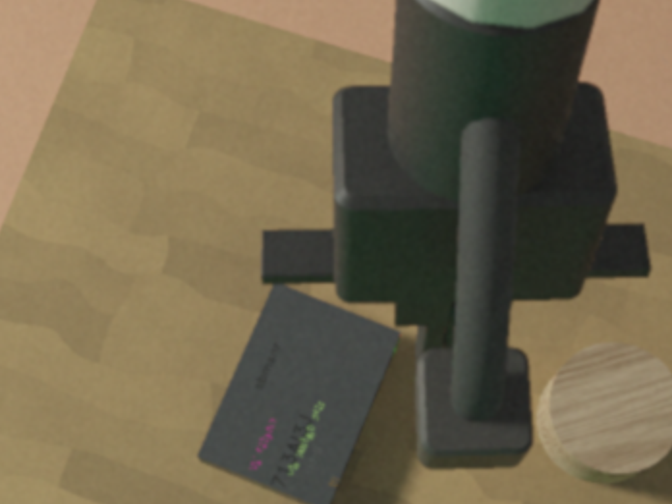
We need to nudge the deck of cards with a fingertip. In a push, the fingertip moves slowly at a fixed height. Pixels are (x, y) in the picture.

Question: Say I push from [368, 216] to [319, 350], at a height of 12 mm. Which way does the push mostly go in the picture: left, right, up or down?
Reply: down

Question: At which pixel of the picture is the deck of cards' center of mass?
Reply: [300, 397]

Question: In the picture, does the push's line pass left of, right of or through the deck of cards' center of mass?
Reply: Through it

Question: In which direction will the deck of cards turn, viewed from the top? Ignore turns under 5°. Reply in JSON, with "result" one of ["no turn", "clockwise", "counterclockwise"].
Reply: {"result": "no turn"}
